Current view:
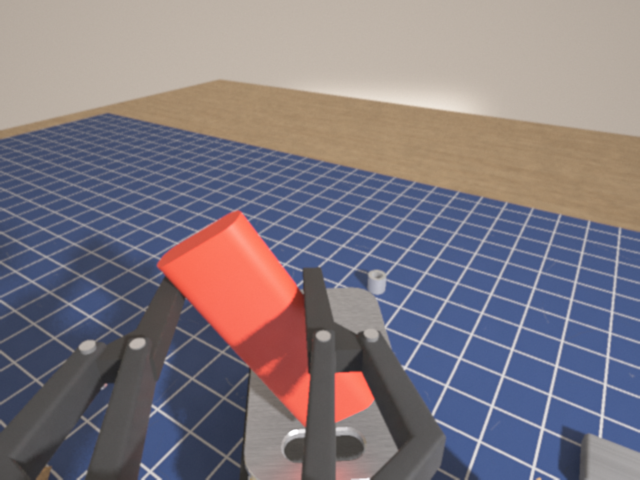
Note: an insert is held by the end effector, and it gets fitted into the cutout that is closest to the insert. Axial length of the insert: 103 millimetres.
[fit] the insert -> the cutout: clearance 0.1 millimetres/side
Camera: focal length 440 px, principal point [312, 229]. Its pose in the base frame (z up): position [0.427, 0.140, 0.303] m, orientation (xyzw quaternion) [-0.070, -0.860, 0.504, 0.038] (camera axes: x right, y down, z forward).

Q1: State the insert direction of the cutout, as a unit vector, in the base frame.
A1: [0.00, 0.00, -1.00]
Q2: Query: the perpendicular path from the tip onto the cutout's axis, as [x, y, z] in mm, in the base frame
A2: [7.8, 5.7, 0.0]
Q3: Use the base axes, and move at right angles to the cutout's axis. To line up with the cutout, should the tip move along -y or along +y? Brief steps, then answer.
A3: Move right ≈ -6.4 mm, along [-0.98, 0.22, 0.00]
Move to the far side ≈ -7.3 mm, along [-0.22, -0.98, 0.00]
y: -6.4 × 0.22 + -7.3 × -0.98 = 5.7 mm
Final answer: +y
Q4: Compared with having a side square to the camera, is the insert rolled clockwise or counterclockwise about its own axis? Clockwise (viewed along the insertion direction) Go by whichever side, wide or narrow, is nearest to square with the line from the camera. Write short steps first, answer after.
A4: Across its tip, its midline runs from [304, 422] to [374, 390]
Square to the camera, that would run from [308, 436] to [368, 378]
So it's rolled about 26° clockwise
Final answer: clockwise
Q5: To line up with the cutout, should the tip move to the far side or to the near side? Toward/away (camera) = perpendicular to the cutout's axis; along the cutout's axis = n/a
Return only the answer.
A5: near side
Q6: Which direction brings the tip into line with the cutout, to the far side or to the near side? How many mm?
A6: near side, 7.3 mm
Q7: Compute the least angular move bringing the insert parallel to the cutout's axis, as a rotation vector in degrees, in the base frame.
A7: [-6, -31, 0]
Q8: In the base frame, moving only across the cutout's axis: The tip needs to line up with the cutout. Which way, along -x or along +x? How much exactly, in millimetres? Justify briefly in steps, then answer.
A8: Move right ≈ -6.4 mm, along [-0.98, 0.22, 0.00]
Move to the far side ≈ -7.3 mm, along [-0.22, -0.98, 0.00]
x: -6.4 × -0.98 + -7.3 × -0.22 = 7.9 mm
Final answer: +x, 7.9 mm
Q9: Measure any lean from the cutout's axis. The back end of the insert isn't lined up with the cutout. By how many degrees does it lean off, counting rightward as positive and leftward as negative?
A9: -31°
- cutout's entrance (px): [324, 444]
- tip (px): [338, 406]
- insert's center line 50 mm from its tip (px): [278, 334]
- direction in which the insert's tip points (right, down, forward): [0.52, 0.76, 0.40]
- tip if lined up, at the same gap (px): [324, 419]
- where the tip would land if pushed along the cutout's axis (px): [337, 431]
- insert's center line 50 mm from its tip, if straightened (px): [341, 322]
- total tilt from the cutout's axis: 31°
